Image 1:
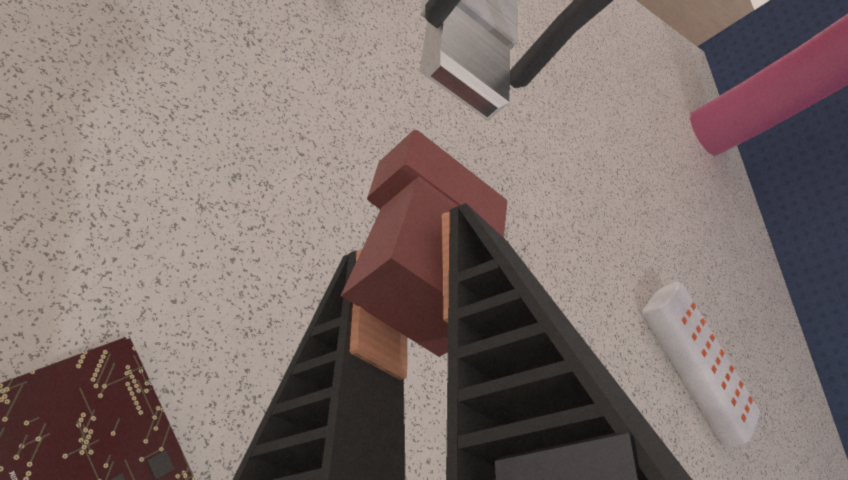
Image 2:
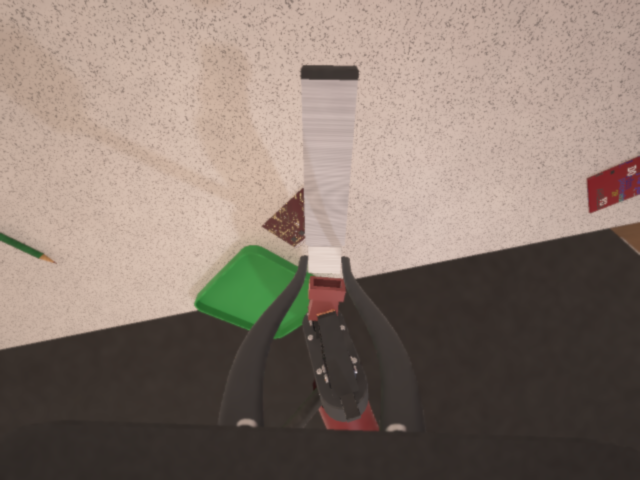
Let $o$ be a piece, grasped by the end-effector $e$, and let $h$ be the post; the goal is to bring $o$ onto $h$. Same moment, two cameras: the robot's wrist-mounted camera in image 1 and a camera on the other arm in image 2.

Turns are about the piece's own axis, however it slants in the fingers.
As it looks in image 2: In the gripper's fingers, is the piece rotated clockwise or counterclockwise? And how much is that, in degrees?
Clockwise, 15 degrees
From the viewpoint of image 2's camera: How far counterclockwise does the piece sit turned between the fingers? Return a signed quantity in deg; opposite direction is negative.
-15
